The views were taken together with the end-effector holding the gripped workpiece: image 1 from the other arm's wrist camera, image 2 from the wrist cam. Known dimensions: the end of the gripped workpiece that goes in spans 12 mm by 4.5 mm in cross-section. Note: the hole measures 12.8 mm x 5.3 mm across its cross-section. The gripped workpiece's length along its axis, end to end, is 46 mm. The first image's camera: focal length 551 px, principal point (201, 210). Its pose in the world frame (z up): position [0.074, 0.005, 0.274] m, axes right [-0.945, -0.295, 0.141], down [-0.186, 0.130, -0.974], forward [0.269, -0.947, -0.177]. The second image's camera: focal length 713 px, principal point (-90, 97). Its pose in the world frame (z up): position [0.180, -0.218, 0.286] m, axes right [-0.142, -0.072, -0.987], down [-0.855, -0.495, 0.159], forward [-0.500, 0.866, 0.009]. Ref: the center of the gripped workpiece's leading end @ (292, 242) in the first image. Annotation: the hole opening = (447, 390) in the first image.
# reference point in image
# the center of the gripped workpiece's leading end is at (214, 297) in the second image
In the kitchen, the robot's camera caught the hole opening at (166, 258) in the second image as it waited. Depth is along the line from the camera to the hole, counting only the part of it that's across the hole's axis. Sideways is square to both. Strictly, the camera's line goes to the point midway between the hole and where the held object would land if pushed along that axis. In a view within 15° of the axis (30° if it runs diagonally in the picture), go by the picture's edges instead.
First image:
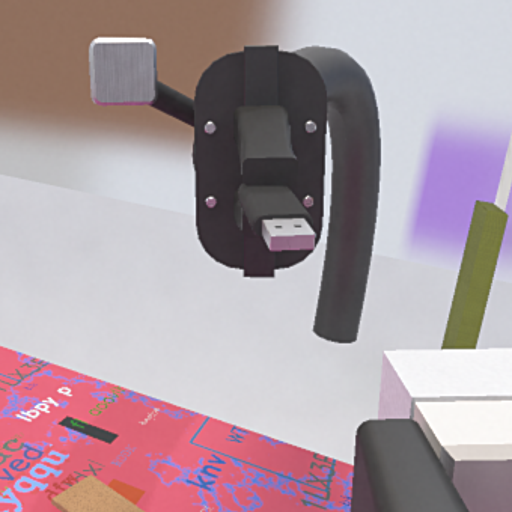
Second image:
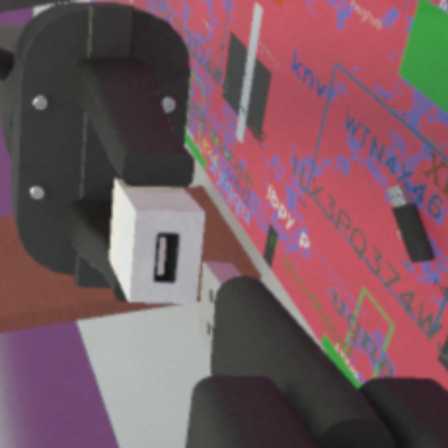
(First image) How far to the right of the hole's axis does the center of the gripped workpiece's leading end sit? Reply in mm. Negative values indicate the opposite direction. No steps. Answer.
-10.9
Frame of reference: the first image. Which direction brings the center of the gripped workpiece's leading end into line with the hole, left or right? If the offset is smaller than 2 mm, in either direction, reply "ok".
right
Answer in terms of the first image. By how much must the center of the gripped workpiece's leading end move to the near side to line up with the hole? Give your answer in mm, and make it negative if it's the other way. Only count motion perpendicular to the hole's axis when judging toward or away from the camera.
-16.8
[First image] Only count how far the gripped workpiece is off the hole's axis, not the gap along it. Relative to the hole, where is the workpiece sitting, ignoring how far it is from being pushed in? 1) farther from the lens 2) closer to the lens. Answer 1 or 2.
2
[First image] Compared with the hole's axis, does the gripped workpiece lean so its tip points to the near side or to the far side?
far side
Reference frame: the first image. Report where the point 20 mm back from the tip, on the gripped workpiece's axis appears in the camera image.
(277, 216)
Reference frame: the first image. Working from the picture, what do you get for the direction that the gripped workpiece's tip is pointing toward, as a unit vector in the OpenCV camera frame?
[0.07, 0.33, -0.94]
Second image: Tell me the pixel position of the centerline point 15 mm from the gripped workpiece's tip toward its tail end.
(246, 343)
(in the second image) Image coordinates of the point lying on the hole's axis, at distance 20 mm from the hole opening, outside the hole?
(192, 299)
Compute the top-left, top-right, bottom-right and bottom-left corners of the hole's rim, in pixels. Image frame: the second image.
(157, 232), (179, 233), (175, 283), (153, 282)
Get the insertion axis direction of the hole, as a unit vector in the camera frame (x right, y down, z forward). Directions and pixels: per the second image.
[0.07, -0.21, 0.97]
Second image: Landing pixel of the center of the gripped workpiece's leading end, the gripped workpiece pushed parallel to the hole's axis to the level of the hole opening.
(135, 184)
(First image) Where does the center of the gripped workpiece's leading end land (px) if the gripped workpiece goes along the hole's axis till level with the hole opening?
(345, 348)
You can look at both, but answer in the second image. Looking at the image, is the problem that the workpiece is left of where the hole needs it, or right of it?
It's left of it.
